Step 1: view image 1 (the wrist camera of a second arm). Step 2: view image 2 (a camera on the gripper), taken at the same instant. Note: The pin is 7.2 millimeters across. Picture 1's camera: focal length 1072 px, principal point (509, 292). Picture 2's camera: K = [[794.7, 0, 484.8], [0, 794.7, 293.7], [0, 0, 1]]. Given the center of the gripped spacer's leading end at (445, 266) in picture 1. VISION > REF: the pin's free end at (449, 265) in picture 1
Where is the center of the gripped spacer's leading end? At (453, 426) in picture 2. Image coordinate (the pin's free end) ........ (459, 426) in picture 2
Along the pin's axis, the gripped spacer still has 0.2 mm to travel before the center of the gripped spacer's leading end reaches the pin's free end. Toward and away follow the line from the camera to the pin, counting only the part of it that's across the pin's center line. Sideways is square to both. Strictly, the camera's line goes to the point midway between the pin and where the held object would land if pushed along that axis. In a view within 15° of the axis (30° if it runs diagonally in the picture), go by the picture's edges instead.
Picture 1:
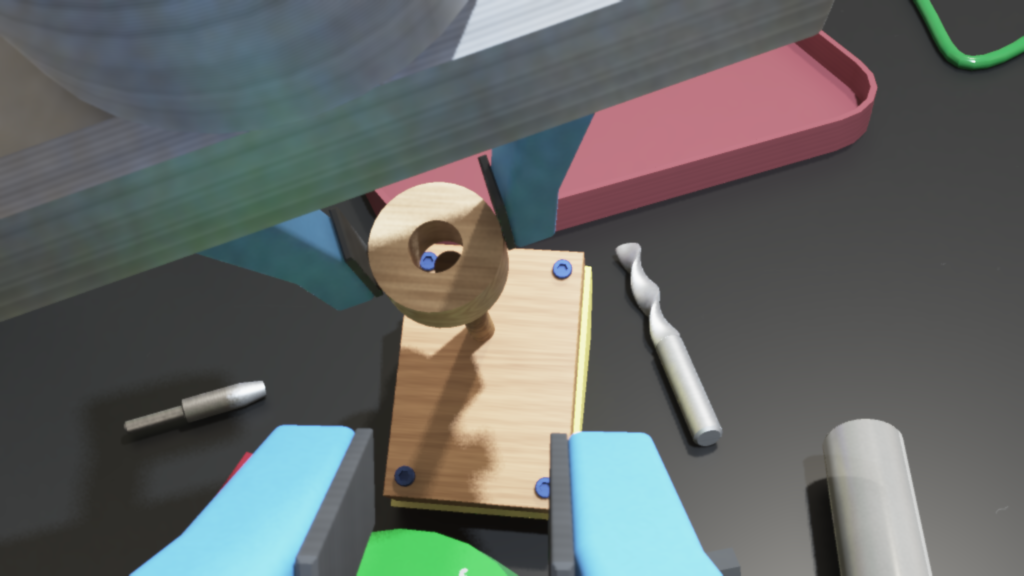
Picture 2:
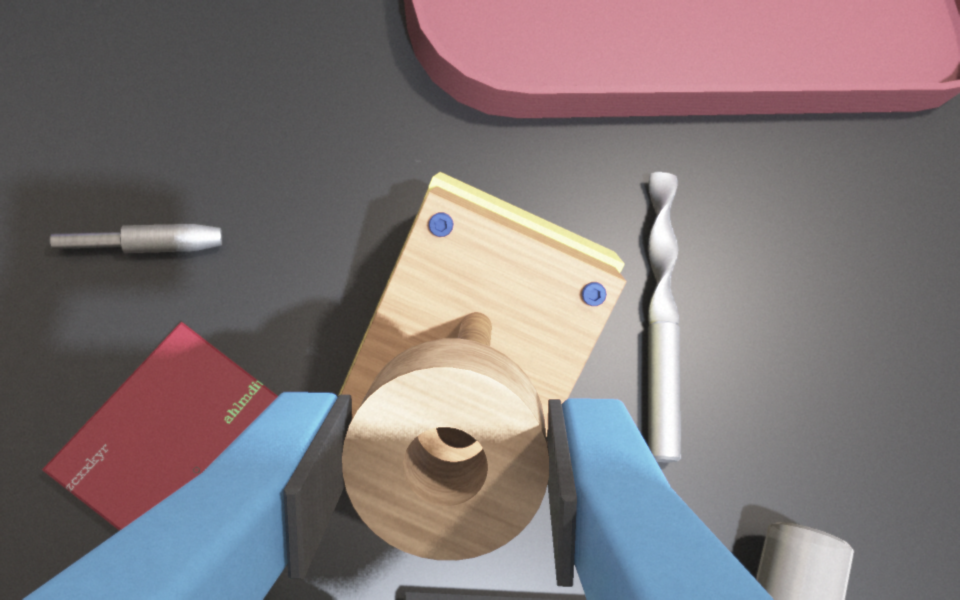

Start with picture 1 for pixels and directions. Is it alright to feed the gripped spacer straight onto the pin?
Yes. It's lined up and straight, so push it straight on.
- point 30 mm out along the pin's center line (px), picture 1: (427, 221)
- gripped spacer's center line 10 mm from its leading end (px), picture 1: (438, 253)
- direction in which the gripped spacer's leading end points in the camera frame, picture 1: [0.09, 0.26, 0.96]
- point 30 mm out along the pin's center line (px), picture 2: (442, 521)
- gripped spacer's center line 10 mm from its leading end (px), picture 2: (448, 452)
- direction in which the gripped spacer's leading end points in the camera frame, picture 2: [0.03, -0.21, 0.98]
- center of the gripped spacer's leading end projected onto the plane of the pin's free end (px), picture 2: (453, 425)
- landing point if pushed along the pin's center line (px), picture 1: (445, 266)
